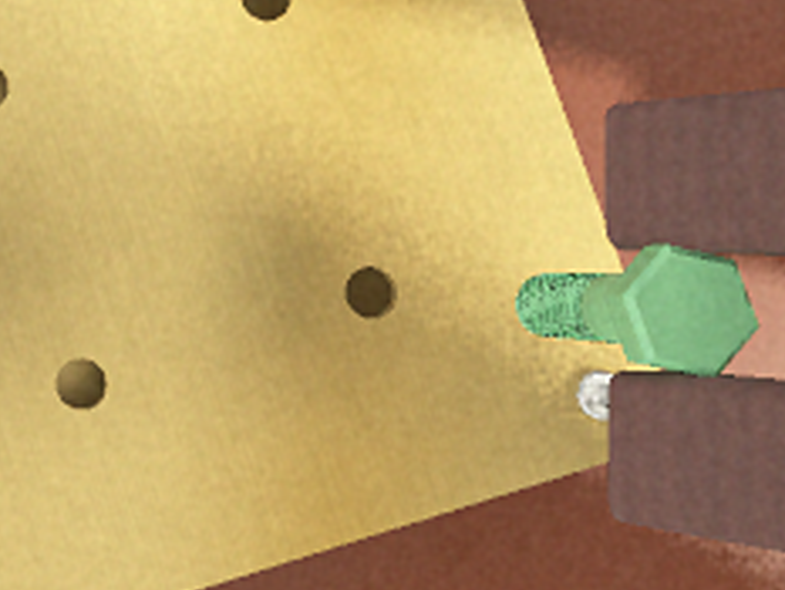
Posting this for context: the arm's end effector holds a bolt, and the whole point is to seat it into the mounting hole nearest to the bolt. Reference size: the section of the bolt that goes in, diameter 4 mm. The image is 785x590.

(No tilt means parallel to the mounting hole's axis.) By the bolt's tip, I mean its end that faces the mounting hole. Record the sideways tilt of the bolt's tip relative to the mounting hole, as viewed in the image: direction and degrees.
Left, 4.0°

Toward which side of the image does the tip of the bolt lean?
Left
